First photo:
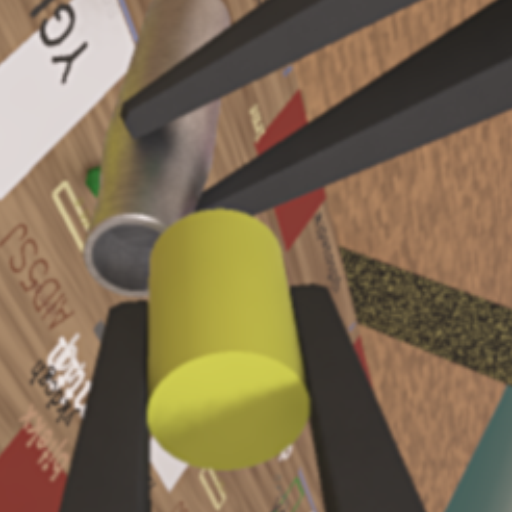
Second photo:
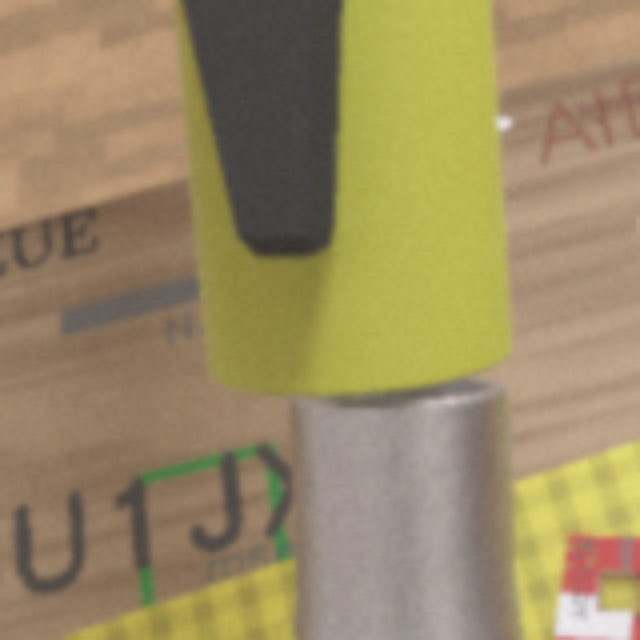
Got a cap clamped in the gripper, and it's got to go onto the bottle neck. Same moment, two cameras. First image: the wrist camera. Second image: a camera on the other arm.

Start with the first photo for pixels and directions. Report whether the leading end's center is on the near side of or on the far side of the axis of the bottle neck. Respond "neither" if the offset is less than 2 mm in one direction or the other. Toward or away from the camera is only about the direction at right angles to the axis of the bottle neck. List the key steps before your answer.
The first photo: leading end at [216, 263], bottle neck at [133, 258]
The second photo: leading end at [360, 361], bottle neck at [399, 389]
Let g be the gap along the axis, d the offset away from the first photo's camera, and s the offset to the right in the first photo
s ≈ 13.2 mm
In the first photo it looks -1.9 mm out along the axis: 0.63 g + 0.78 d - 0.05 s = -1.9
In the second photo it looks 2.0 mm out along the axis: 0.99 g + 0.06 d - 0.1 s = 2.0
Solving: g = 3.6 mm, d = -4.5 mm
Answer: near side

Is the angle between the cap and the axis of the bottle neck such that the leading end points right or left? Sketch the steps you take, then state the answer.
Leading end at [216, 263]
30 mm back along its center line: [228, 405]
If it were straight, that would be at [200, 407]
The difference has a component of 27.0 px right
At about 7.62 px/mm, that's 27.0 / 7.62 = 3.5 mm
Its tail end leans asin(3.5 / 30) = 7° that way, so its leading end points left
Answer: left

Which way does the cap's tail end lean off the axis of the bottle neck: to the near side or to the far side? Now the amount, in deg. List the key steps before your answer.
Leading end at [216, 263]
30 mm back along its center line: [228, 405]
If it were straight, that would be at [200, 407]
The difference has a component of 4.8 px to the near side
At about 5.53 px/mm, that's 4.8 / 5.53 = 0.9 mm
Its tail end leans asin(0.9 / 30) = 2° that way, so its leading end points to the far side
Answer: near side, 2°

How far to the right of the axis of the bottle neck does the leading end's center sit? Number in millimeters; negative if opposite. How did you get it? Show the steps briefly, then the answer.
Leading end at [216, 263], bottle neck at [133, 258]
Gap along the axis ≈ 3.6 mm
Pushed straight on, it lands at [217, 249]
Its miss has a component of 81.2 px right
Scale that way ≈ 6.16 px/mm
Offset = 81.2 / 6.16 = 13.2 mm
Answer: 13.2
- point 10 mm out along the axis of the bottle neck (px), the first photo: [124, 298]
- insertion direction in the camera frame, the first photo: [0.04, -0.48, 0.87]
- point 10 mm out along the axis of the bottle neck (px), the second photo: [393, 258]
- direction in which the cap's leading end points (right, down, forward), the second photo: [0.07, 0.98, 0.19]
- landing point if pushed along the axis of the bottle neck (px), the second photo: [362, 413]

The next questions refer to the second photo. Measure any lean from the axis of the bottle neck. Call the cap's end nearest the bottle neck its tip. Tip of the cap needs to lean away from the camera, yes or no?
No
